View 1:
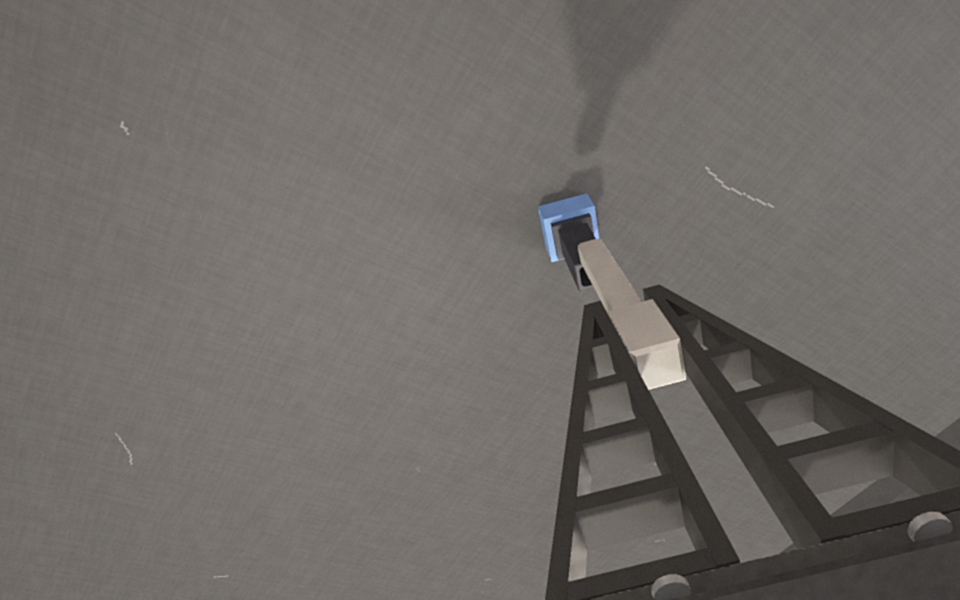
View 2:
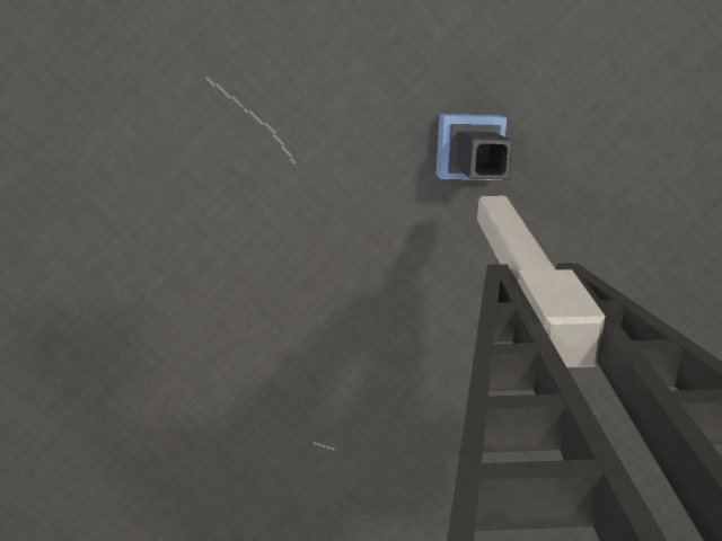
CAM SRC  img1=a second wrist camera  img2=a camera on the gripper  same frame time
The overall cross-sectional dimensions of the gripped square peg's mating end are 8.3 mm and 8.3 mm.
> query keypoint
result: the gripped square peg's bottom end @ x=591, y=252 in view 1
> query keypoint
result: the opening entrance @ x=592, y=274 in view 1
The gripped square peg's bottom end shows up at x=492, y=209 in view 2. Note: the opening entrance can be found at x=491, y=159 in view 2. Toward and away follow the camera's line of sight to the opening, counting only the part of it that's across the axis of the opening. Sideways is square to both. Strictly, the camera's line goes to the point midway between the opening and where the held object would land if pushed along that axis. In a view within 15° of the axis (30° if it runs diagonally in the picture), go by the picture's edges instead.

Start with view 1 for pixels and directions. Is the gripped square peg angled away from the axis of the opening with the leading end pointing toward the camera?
No
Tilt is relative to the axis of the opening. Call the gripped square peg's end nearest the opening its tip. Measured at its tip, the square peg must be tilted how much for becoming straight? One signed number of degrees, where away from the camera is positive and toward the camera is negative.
-10°
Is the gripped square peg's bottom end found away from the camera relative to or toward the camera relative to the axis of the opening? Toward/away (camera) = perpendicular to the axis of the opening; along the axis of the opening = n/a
Toward
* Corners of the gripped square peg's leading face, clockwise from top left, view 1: x=577, y=244, x=601, y=237, x=606, y=259, x=582, y=266
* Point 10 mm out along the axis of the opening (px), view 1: x=600, y=290
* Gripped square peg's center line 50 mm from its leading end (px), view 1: x=633, y=323
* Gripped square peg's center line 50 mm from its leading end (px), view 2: x=541, y=292
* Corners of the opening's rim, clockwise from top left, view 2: x=476, y=143, x=508, y=144, x=505, y=175, x=474, y=174
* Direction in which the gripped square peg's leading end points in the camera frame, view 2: [-0.06, -0.44, 0.90]
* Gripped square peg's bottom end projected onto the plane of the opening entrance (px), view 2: x=488, y=206
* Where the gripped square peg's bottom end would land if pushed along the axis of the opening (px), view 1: x=587, y=243
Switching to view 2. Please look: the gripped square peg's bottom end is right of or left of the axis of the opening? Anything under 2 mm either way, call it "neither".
neither
